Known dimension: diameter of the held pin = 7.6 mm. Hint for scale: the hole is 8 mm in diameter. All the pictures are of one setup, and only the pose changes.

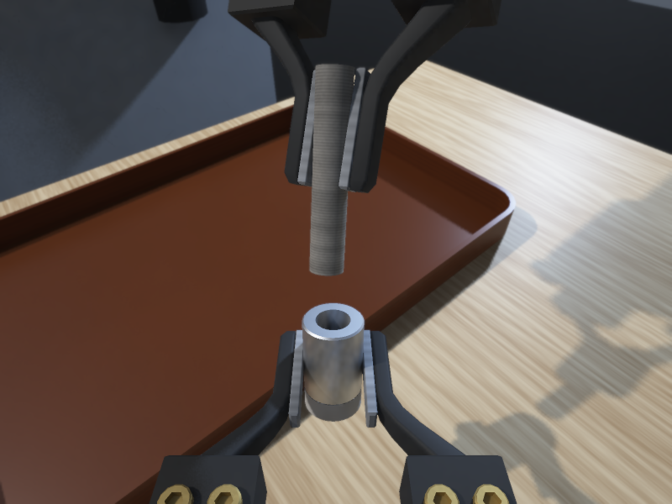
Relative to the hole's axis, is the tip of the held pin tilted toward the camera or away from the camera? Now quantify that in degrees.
toward, 10.2 degrees

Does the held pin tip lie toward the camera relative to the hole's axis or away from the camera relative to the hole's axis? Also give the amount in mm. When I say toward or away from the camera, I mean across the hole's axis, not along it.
away, 3.0 mm

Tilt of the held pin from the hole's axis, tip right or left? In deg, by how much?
left, 2.7 degrees

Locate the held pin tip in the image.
(326, 270)

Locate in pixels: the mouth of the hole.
(333, 319)

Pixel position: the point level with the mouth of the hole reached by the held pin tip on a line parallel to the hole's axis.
(326, 311)

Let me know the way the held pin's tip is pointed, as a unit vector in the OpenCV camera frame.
[-0.04, 0.96, 0.28]

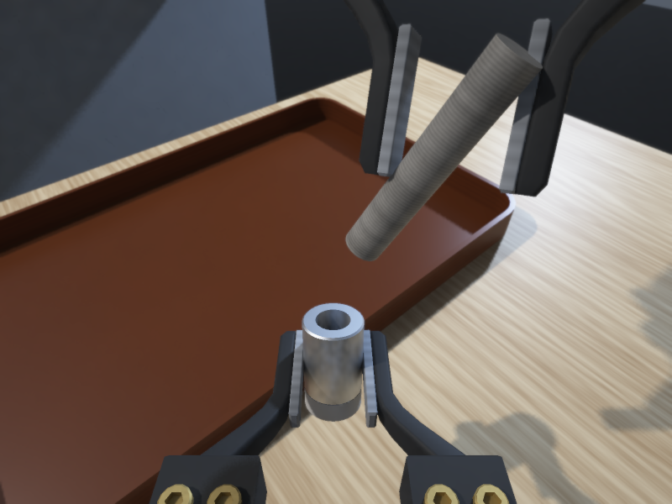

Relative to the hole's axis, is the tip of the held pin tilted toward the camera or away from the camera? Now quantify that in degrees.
away, 19.5 degrees

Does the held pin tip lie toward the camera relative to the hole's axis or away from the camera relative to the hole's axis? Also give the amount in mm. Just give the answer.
toward, 3.9 mm

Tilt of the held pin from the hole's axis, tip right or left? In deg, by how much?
left, 27.7 degrees

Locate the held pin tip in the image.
(362, 245)

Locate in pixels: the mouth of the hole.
(333, 319)

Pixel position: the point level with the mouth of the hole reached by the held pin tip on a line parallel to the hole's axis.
(359, 330)

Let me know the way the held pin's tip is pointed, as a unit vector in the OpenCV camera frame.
[-0.45, 0.61, 0.65]

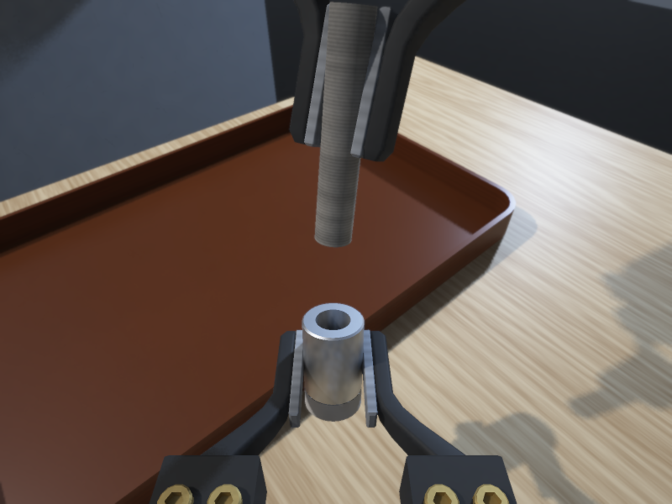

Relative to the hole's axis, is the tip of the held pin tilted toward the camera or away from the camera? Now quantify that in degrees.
away, 2.6 degrees

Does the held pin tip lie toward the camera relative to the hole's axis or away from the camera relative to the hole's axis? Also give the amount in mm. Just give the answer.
0.0 mm

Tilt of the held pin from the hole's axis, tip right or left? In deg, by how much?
left, 4.5 degrees

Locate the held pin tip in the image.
(333, 238)

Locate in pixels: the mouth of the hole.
(333, 319)

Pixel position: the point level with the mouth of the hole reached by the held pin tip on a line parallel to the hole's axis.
(333, 319)

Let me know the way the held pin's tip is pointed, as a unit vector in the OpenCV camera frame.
[-0.08, 0.87, 0.48]
